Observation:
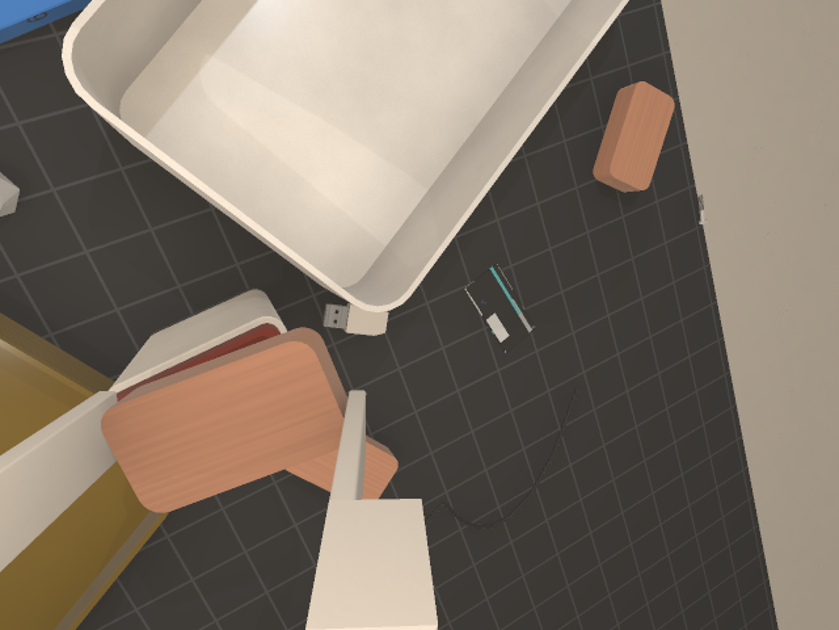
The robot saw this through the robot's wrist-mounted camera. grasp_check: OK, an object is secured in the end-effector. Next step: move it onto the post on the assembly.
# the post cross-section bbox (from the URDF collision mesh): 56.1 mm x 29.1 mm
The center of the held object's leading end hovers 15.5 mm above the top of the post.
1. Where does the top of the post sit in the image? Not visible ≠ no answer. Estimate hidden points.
(213, 402)

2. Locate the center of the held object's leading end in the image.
(242, 406)

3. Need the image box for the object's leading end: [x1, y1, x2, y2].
[122, 321, 357, 488]

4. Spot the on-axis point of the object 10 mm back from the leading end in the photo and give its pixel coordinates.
(232, 420)

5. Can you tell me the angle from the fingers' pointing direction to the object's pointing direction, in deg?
0

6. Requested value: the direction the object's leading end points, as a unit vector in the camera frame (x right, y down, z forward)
[-0.07, -0.21, 0.98]

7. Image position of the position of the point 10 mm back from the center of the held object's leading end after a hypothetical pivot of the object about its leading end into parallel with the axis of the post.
(242, 418)

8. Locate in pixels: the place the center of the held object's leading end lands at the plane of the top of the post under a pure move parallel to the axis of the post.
(241, 391)

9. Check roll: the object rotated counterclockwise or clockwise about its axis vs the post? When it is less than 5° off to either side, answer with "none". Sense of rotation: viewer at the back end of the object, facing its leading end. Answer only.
none

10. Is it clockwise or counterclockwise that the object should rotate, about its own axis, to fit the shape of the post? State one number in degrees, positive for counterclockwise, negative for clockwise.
3

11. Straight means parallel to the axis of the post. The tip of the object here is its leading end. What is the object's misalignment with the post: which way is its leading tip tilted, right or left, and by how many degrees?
Right, 16 degrees

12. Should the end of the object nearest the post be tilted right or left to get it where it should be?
left

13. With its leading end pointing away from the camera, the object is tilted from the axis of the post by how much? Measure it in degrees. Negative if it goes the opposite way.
-4

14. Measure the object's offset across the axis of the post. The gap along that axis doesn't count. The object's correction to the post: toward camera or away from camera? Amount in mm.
Away from camera, 3.1 mm.

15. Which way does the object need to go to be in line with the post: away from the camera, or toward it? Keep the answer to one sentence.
It needs to go away from the camera.

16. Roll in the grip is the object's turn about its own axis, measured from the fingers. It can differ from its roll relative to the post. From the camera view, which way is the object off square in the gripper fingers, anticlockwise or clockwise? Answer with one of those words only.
anticlockwise

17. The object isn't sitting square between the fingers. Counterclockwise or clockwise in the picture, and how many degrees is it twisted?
Counterclockwise, 21°
